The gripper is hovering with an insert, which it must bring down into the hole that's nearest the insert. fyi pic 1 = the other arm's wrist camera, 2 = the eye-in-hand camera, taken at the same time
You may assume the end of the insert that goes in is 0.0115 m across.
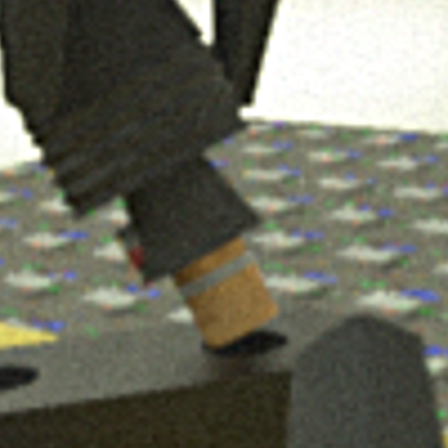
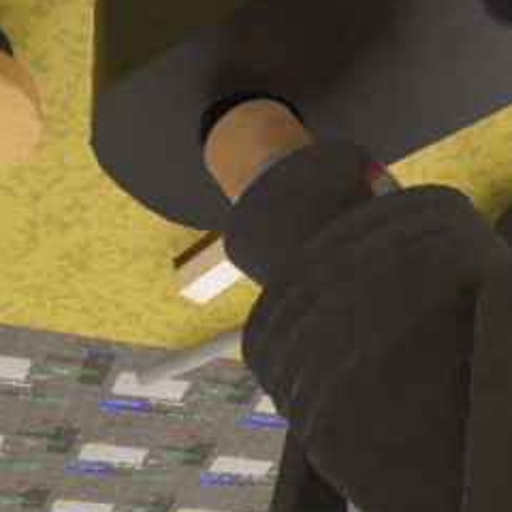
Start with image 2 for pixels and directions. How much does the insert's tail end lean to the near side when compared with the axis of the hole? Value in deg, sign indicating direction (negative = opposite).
-1

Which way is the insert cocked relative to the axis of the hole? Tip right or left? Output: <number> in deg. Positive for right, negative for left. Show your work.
Tip at (247, 138)
30 mm back along its center line: (390, 326)
If it were straight, that would be at (265, 358)
The difference has a component of 128.6 px right
At about 9.88 px/mm, that's 128.6 / 9.88 = 13.0 mm
Its tail end leans asin(13.0 / 30) = 26° that way, so its tip points left
=> -26

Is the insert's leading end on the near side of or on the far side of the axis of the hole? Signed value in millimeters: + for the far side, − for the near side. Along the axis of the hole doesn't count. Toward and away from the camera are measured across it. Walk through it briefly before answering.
Image 2: tip at (247, 138), hole at (252, 133)
Image 1: tip at (243, 329), hole at (244, 342)
Let g be the gap along the axis, d the offset away from image 2's camera, and s the offset to the right in image 2
s ≈ -0.6 mm
In image 2 it looks 0.6 mm out along the axis: 0.7 g + 0.72 d = 0.6
In image 1 it looks 1.9 mm out along the axis: 0.95 g + 0.29 d + 0.11 s = 1.9
Solving: g = 2.6 mm, d = -1.7 mm
=> -1.7
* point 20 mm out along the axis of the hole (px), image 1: (234, 207)
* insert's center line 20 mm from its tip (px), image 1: (178, 205)
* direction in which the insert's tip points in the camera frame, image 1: [0.47, 0.86, 0.19]
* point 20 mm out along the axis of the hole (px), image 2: (263, 267)
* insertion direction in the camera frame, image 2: [-0.14, -0.86, 0.50]
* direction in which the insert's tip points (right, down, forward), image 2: [-0.56, -0.74, 0.37]
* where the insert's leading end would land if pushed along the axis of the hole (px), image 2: (246, 123)
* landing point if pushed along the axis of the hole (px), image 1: (244, 346)
